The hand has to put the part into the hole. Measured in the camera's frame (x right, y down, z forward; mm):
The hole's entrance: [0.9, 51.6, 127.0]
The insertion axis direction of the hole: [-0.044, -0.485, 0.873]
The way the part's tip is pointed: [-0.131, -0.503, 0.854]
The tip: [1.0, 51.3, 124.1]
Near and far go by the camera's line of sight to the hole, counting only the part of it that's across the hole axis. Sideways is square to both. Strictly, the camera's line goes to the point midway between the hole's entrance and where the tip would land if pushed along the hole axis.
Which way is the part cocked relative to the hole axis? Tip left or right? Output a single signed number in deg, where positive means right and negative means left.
-5
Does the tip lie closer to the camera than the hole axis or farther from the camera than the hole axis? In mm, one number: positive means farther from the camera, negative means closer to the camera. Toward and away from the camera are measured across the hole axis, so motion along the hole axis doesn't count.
-2
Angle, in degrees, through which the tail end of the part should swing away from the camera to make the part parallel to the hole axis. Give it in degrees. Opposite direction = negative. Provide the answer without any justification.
-2
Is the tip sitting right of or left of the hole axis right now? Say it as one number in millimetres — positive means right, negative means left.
0
